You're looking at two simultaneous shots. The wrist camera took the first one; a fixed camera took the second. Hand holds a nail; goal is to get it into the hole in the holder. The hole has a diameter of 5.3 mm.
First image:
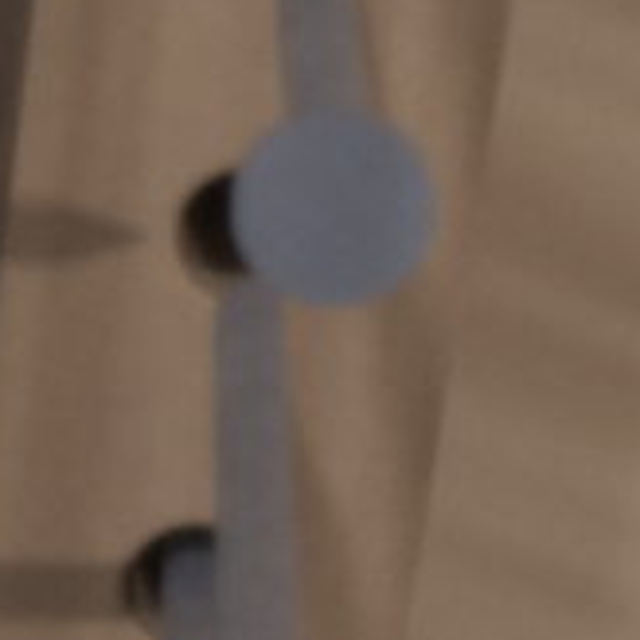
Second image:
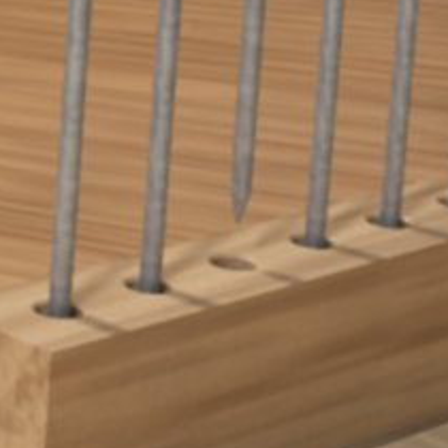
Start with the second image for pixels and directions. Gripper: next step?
It's lined up and straight, so push it straight in.
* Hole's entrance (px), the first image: (246, 241)
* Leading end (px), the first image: (248, 283)
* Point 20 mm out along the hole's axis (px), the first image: (252, 443)
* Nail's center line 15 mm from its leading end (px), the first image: (252, 439)
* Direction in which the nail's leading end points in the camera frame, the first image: [-0.01, -0.34, 0.94]
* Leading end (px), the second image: (237, 223)
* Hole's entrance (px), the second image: (234, 262)
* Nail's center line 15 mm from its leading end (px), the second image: (247, 94)
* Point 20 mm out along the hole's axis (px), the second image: (247, 90)
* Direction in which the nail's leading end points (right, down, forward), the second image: [-0.06, 0.99, 0.13]
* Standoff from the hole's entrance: 4.5 mm
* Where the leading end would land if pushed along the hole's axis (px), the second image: (234, 262)
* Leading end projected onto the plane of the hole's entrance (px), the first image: (246, 241)
